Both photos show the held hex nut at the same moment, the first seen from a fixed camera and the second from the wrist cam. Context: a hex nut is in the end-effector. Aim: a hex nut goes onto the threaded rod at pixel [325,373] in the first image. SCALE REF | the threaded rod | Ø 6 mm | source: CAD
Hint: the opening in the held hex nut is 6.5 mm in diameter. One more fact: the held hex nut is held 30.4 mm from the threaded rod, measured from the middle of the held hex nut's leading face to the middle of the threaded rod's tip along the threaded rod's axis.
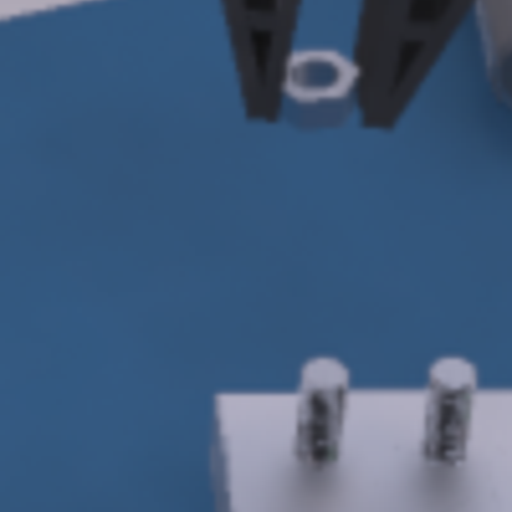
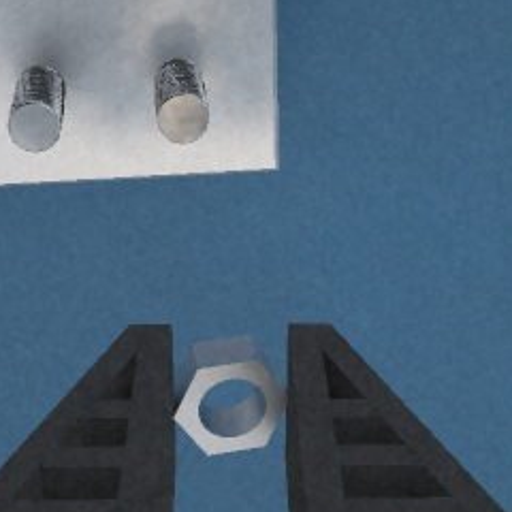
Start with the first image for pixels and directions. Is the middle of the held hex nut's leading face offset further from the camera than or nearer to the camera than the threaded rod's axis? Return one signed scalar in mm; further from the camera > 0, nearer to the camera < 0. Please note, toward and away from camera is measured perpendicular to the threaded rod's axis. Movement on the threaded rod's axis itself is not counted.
15.1

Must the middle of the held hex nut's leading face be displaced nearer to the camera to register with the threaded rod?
Yes

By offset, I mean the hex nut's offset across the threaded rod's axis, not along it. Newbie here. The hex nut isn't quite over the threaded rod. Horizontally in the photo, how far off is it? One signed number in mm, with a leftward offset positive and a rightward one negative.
+4.6 mm

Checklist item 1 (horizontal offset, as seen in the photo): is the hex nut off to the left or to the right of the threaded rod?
Left

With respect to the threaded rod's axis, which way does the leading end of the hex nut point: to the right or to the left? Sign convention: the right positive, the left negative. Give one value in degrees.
5.5

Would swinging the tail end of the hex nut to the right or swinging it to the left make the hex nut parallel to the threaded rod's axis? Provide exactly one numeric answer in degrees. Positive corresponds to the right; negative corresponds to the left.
5.5
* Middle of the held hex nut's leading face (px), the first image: (315, 107)
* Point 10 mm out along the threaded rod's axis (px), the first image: (331, 312)
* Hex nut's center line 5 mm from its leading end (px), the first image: (315, 75)
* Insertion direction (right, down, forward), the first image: [-0.06, 0.79, 0.61]
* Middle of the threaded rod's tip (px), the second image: (182, 119)
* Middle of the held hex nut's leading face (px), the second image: (223, 380)
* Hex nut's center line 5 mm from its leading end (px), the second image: (232, 408)
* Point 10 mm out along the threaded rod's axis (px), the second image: (186, 152)
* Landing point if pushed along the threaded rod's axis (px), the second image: (207, 247)
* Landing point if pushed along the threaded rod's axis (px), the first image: (297, 293)

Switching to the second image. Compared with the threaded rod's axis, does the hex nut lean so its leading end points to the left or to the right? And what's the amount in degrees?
5.4 degrees left

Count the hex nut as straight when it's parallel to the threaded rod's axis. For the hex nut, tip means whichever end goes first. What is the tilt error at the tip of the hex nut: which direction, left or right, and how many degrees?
Left, 5.4°
